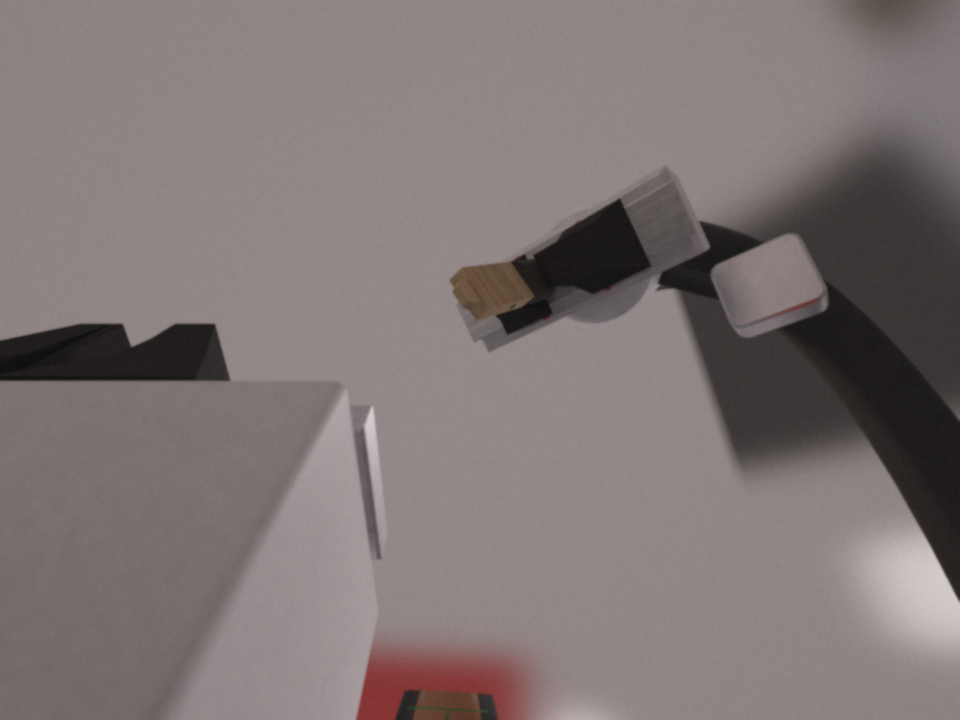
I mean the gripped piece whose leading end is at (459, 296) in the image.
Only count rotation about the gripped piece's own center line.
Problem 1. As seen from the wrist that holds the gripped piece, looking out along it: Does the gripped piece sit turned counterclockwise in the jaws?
No

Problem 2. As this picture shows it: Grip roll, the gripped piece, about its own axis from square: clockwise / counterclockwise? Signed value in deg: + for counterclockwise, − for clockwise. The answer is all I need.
11

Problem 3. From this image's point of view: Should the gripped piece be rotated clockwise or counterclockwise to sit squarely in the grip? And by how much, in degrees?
11° clockwise
